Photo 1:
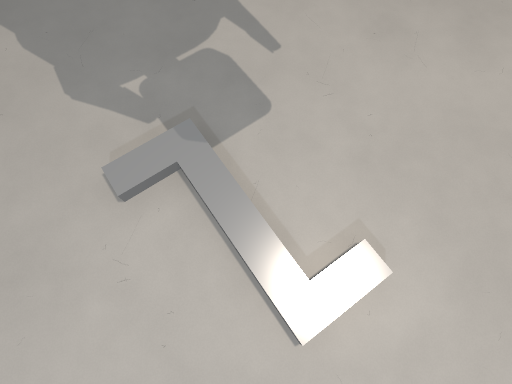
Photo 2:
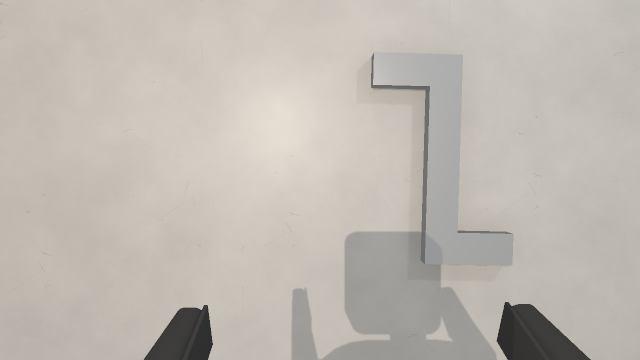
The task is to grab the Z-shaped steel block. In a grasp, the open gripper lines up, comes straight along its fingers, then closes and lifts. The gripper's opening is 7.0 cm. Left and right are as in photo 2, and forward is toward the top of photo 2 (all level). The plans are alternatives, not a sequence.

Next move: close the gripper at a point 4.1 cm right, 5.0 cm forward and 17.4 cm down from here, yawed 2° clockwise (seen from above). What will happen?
A finger hits the Z-shaped steel block on the way in.

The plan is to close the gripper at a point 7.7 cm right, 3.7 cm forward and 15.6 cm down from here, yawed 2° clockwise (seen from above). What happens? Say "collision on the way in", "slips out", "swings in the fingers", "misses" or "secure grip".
misses

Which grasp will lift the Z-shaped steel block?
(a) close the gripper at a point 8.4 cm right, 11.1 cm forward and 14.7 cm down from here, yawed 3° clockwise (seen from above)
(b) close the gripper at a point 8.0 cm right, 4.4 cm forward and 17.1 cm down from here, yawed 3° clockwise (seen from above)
(b)

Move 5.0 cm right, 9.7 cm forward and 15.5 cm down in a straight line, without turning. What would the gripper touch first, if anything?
Nothing

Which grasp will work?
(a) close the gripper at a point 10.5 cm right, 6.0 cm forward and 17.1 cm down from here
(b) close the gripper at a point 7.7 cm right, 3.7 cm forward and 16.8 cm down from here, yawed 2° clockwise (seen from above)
(b)

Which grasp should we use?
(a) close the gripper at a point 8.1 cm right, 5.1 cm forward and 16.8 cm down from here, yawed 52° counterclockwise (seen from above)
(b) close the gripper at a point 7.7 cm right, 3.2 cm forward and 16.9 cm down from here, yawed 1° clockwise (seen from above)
(b)
